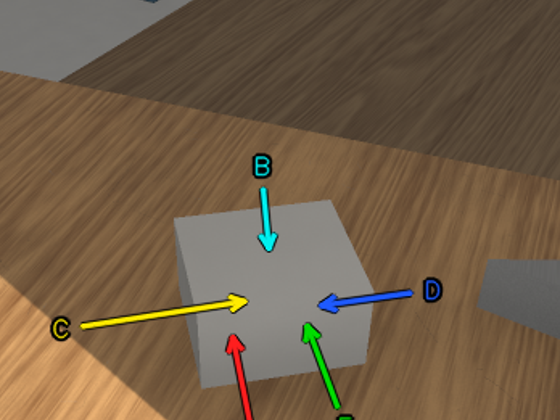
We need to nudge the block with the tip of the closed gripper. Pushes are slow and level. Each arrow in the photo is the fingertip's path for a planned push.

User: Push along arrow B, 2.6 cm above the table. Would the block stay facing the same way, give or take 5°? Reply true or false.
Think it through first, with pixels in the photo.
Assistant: The push goes from [263, 189] to [269, 248].
In the photo, it goes mostly down.
The center of mass is at [268, 290]. Projected to the push's height, it's at [269, 265].
The push's line passes through the center of mass.
Pushing down, through the center of mass, slides it with almost no turn.
Answer: true
